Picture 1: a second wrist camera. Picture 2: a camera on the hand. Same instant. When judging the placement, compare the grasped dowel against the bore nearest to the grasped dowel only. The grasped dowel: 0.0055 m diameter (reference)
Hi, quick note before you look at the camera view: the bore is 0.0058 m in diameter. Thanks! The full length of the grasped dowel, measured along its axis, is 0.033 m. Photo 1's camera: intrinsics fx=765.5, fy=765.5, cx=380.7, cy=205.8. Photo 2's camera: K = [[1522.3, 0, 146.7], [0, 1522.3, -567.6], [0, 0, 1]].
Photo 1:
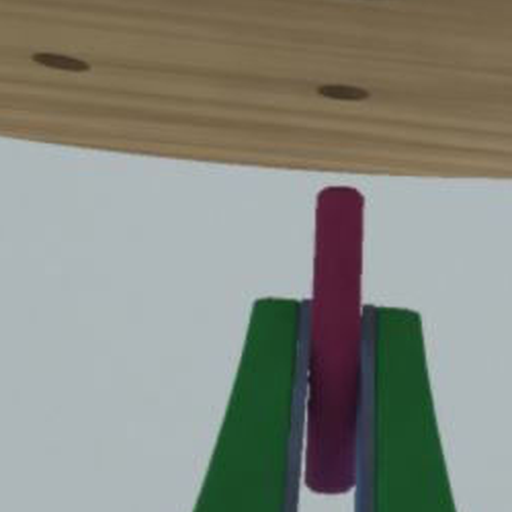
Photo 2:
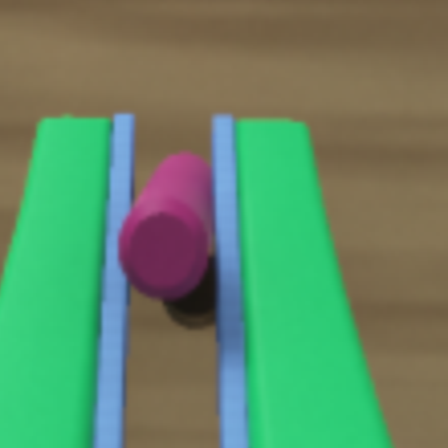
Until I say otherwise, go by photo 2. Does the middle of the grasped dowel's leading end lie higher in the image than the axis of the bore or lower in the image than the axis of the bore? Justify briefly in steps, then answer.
Leading end at [185, 190], bore at [195, 289]
Gap along the axis ≈ 9.4 mm
Pushed straight in, it lands at [184, 188]
Its miss has a component of 101.3 px toward the top of the picture
Scale that way ≈ 13.38 px/mm
Offset = 101.3 / 13.38 = 7.6 mm
Answer: higher

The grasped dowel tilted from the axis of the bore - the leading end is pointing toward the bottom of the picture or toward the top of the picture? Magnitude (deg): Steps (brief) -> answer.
Leading end at [185, 190]
30 mm back along its center line: [165, 242]
If it were straight, that would be at [188, 199]
The difference has a component of 42.8 px toward the bottom of the picture
At about 18.19 px/mm, that's 42.8 / 18.19 = 2.4 mm
Its rear end leans asin(2.4 / 30) = 5° that way, so its leading end points toward the top of the picture
Answer: 5 deg up

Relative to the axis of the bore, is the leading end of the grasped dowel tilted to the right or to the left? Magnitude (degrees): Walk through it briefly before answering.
Leading end at [185, 190]
30 mm back along its center line: [165, 242]
If it were straight, that would be at [188, 199]
The difference has a component of 23.8 px to the left
At about 16.17 px/mm, that's 23.8 / 16.17 = 1.5 mm
Its rear end leans asin(1.5 / 30) = 3° that way, so its leading end points to the right
Answer: 3 deg right
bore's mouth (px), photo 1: [342, 92]
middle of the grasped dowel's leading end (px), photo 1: [340, 189]
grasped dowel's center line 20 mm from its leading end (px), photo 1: [334, 366]
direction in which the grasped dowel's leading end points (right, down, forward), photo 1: [0.03, -0.98, 0.20]
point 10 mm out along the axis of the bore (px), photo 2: [197, 299]
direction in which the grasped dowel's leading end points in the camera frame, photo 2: [0.06, 0.36, 0.93]
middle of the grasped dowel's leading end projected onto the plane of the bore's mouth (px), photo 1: [347, 110]

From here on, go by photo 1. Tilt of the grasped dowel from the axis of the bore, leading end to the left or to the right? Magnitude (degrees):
3 deg left
